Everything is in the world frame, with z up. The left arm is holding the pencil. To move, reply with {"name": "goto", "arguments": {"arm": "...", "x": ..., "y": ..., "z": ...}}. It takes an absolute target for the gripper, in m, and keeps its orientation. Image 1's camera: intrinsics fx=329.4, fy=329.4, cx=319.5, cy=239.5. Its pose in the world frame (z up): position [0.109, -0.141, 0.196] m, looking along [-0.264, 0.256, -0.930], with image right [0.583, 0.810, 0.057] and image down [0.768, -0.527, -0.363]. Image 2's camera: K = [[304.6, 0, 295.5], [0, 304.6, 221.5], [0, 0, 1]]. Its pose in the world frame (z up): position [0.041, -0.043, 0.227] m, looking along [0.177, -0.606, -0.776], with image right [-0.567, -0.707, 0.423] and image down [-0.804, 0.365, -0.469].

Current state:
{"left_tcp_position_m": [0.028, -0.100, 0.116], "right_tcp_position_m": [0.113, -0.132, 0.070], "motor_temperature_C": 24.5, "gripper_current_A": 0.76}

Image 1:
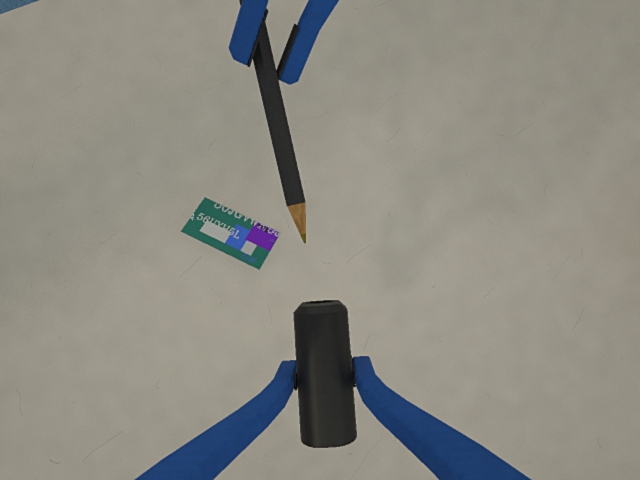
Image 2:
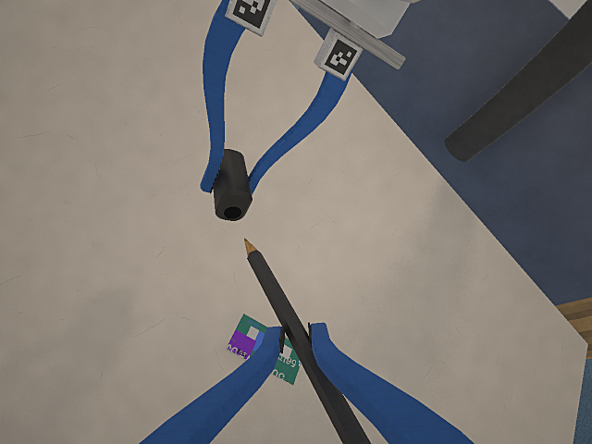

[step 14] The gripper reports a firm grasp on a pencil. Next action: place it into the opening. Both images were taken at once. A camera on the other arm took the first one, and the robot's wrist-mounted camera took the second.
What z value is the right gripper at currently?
0.070
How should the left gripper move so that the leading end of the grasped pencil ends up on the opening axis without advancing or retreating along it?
{"name": "goto", "arguments": {"arm": "left", "x": 0.029, "y": -0.097, "z": 0.114}}
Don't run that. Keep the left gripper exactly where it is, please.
{"name": "goto", "arguments": {"arm": "left", "x": 0.028, "y": -0.100, "z": 0.116}}
